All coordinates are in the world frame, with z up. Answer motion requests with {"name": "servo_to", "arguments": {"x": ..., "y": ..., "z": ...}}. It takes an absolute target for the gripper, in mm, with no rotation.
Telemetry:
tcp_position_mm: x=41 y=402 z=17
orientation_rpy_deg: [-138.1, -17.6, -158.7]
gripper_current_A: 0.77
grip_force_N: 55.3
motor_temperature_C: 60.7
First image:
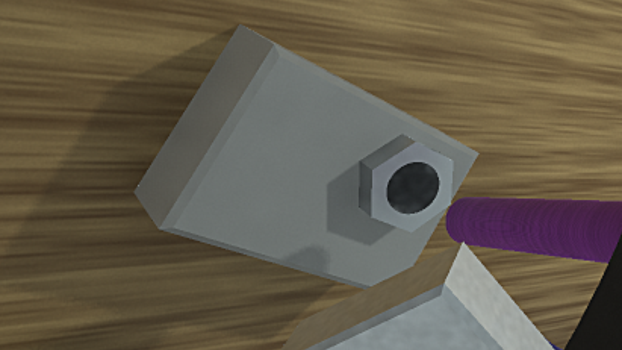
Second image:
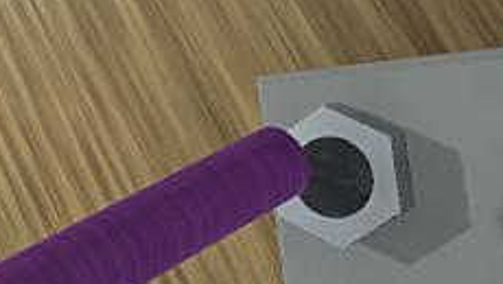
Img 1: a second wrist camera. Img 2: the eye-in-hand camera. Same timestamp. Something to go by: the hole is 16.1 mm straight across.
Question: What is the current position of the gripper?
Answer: x=41 y=402 z=17

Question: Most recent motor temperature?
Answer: 60.7 C

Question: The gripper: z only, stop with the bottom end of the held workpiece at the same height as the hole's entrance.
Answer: {"name": "servo_to", "arguments": {"x": 41, "y": 402, "z": -5}}

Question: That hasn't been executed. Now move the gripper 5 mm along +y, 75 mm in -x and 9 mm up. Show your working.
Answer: Now at x=41 y=402 z=17
Move by x=-75 y=5 z=9
x: 41 - 75 = -34
y: 402 + 5 = 407
z: 17 + 9 = 26
So: {"name": "servo_to", "arguments": {"x": -34, "y": 407, "z": 26}}
